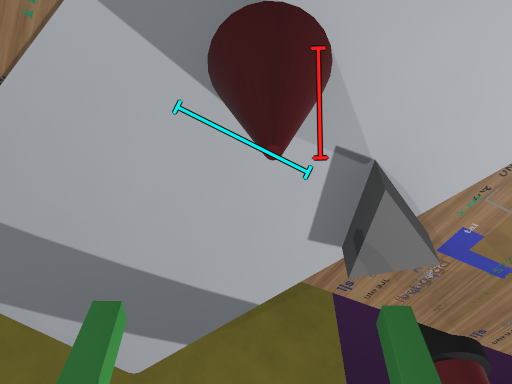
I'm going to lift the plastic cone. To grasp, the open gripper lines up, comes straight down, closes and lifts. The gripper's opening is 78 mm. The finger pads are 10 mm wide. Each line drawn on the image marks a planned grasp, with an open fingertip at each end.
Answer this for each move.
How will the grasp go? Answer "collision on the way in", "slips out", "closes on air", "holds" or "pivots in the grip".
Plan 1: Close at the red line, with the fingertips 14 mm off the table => collision on the way in
